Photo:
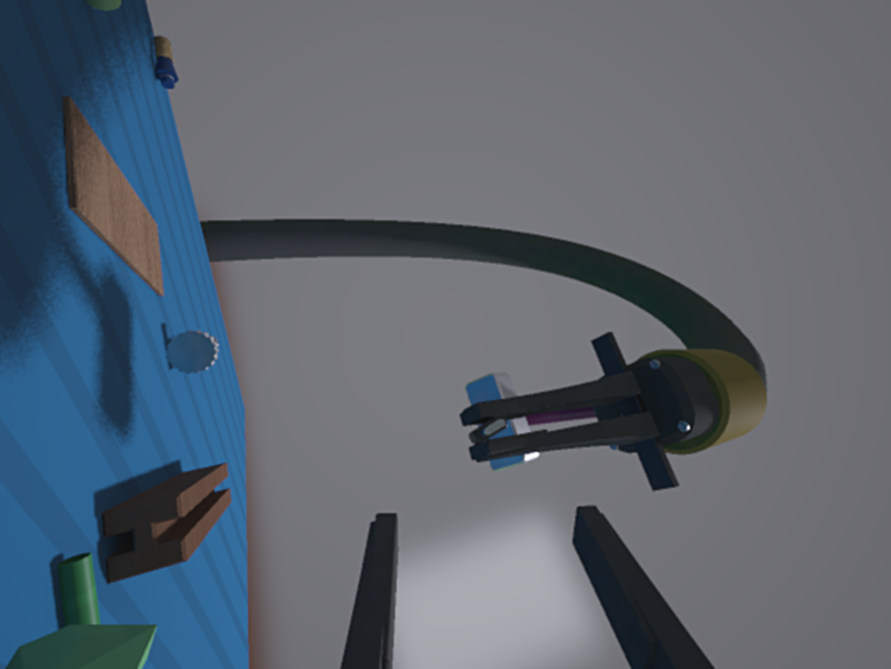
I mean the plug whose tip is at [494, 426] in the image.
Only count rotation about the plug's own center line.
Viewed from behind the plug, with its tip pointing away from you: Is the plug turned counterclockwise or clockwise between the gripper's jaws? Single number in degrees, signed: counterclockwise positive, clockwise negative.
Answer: -16

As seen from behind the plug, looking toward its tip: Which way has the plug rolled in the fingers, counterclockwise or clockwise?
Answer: clockwise

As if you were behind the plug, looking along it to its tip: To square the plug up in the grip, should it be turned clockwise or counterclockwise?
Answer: counterclockwise

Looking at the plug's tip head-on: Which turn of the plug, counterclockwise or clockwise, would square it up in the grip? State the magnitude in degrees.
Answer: clockwise, 16°
